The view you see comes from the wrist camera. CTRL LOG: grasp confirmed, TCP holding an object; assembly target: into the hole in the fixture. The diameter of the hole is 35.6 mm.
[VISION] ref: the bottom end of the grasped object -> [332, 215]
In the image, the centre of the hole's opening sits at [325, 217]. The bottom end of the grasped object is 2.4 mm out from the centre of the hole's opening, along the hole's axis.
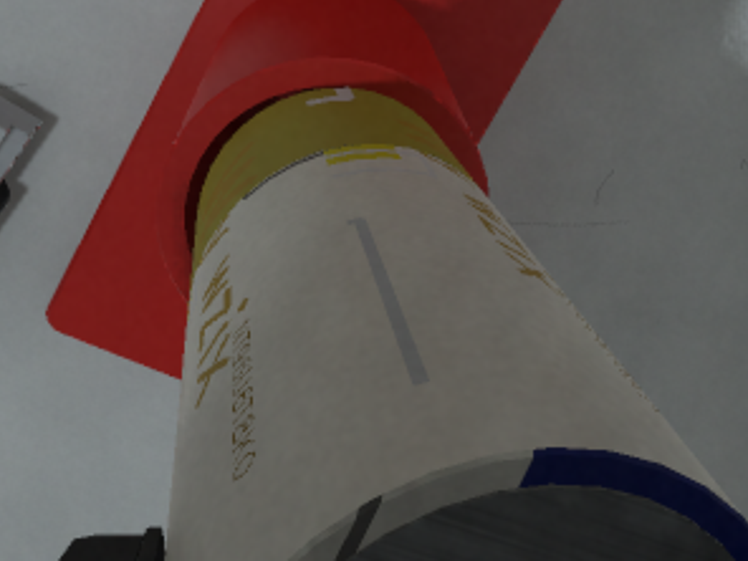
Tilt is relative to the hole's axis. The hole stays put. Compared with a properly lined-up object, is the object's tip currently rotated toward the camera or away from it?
The tip is rotated 5° away from the camera.
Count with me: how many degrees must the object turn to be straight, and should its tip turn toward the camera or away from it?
5 degrees, toward the camera.
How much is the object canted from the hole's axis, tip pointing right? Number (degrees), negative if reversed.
-7
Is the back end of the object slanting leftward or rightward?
It slants rightward.
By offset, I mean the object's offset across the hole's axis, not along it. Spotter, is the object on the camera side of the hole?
Yes
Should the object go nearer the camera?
No
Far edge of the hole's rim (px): [327, 340]
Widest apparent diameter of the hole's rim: 278 px
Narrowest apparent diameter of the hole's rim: 251 px
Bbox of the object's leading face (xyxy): [197, 86, 458, 340]
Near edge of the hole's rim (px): [323, 86]
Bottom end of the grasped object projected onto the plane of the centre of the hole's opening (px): [332, 205]
